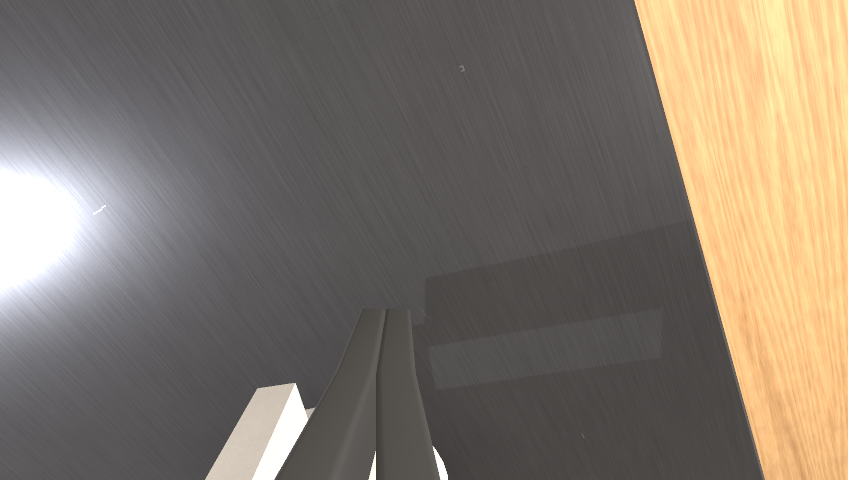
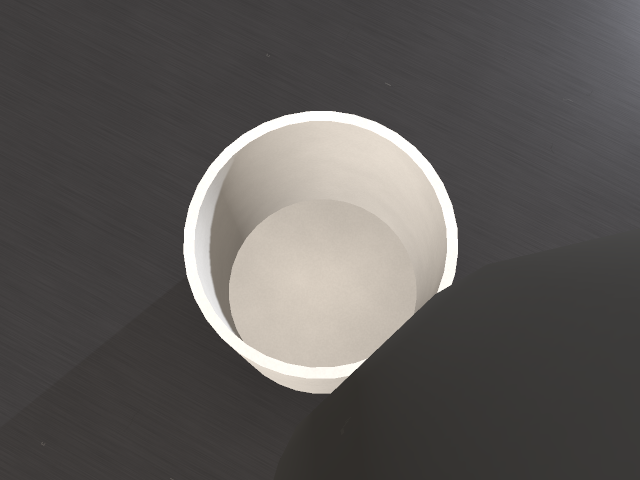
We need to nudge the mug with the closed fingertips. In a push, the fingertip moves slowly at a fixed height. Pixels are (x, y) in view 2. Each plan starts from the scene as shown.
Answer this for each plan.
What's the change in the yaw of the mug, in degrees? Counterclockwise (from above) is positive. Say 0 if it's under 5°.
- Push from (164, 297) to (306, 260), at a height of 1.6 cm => -25
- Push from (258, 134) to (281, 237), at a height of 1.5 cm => 14
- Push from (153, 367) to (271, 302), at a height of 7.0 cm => 0
